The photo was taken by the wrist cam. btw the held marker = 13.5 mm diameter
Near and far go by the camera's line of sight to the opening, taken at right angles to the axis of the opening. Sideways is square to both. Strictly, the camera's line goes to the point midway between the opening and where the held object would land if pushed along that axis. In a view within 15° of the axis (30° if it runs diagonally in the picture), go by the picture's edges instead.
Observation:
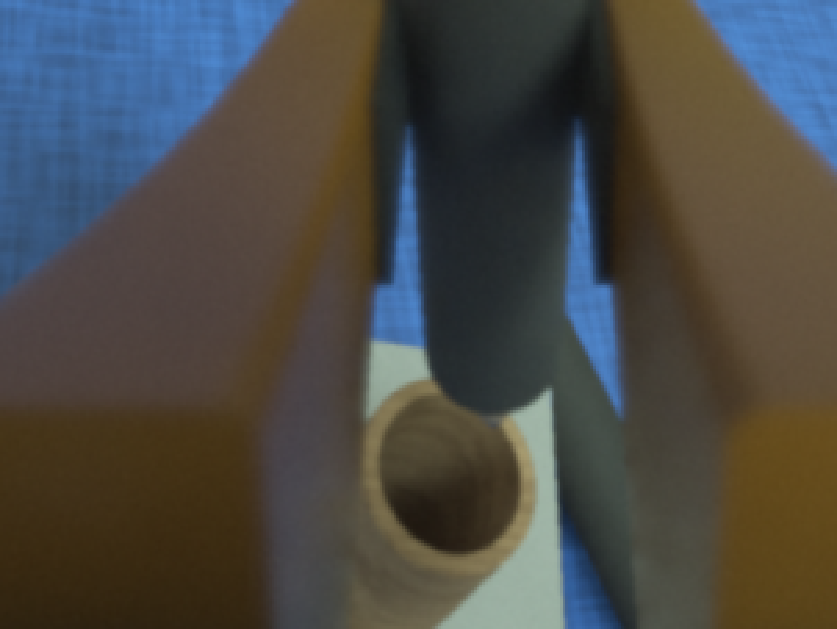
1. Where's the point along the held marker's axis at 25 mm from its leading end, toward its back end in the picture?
(493, 299)
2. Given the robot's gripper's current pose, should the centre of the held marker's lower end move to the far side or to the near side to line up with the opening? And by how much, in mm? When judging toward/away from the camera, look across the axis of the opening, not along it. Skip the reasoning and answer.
near side, 0.5 mm
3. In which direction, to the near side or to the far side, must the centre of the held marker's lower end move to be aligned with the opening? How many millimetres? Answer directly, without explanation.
near side, 0.5 mm
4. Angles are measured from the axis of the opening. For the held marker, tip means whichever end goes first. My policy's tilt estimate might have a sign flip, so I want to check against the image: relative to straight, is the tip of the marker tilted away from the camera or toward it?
The tip is tilted away from the camera.
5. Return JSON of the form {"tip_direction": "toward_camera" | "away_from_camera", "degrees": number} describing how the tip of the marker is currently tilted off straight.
{"tip_direction": "away_from_camera", "degrees": 15}
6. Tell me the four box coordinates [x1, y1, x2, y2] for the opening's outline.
[378, 393, 521, 555]
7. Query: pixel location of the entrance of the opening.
(451, 471)
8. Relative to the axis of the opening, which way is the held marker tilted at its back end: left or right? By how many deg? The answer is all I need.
left, 16°
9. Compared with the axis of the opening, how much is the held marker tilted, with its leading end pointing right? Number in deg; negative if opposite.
16
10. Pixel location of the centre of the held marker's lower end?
(493, 421)
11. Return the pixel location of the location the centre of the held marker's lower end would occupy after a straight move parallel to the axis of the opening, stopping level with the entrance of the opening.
(453, 467)
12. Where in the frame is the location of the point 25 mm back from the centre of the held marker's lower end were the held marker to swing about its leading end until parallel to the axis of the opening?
(592, 308)
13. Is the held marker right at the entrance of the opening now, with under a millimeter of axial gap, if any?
no
